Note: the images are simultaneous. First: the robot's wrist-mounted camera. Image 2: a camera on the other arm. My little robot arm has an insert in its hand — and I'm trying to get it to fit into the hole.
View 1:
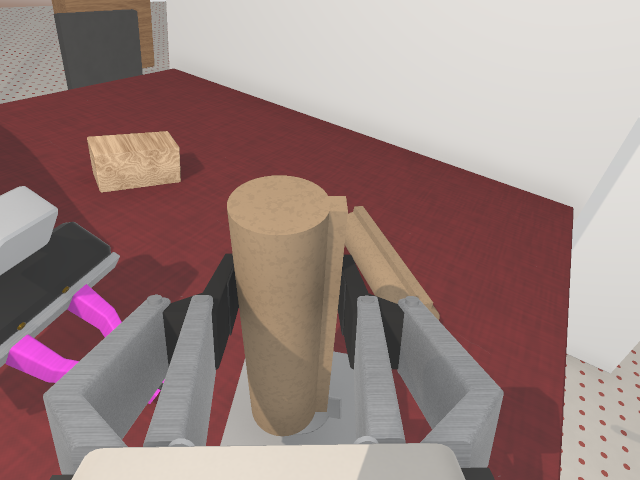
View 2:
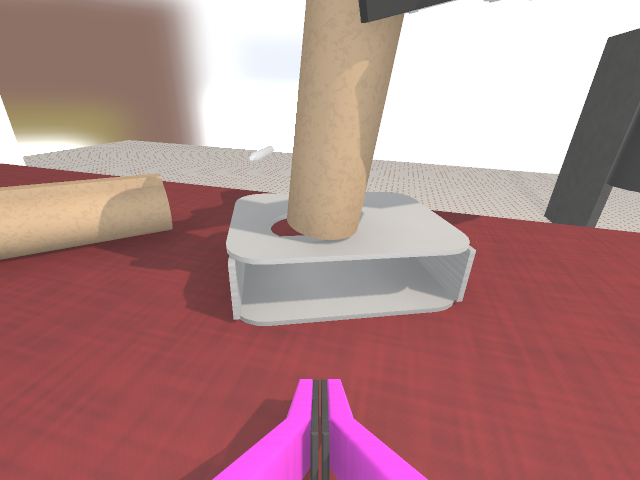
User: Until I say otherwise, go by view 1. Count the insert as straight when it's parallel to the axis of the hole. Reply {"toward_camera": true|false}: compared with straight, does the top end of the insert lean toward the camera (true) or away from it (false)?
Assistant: {"toward_camera": true}
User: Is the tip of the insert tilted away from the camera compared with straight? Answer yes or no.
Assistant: yes
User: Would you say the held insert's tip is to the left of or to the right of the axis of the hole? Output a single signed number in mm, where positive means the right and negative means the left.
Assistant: -7.2
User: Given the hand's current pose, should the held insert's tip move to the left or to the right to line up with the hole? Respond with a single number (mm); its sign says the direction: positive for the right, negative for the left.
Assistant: +7.2
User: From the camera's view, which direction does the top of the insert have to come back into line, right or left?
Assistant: Right
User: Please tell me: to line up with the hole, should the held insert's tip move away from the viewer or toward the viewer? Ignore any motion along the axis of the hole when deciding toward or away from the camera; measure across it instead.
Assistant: Away
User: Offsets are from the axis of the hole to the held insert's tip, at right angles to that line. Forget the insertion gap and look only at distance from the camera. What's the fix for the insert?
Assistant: Move it away from the camera.
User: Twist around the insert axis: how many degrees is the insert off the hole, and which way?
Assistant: 7°, counterclockwise
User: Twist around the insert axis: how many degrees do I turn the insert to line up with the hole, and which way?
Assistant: 7°, clockwise
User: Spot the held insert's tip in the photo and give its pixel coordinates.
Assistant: (284, 404)
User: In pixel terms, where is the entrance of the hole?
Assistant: (297, 400)
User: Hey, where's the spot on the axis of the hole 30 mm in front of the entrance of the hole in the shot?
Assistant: (303, 369)
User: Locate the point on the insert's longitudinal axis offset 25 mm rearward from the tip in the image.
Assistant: (283, 380)
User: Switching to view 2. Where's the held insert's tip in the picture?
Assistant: (322, 221)
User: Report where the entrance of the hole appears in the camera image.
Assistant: (307, 224)
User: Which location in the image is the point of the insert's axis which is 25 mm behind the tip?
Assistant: (329, 175)
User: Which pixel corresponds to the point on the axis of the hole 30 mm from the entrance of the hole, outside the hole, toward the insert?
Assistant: (308, 170)
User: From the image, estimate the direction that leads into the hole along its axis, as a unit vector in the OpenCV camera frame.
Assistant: [-0.03, 0.91, 0.42]
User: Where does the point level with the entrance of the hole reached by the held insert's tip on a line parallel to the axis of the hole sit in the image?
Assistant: (322, 229)
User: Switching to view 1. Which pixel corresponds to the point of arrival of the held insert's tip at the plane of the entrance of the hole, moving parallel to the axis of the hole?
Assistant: (283, 408)
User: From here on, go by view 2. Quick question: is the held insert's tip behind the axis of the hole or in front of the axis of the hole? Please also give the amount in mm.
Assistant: 6.2 mm in front
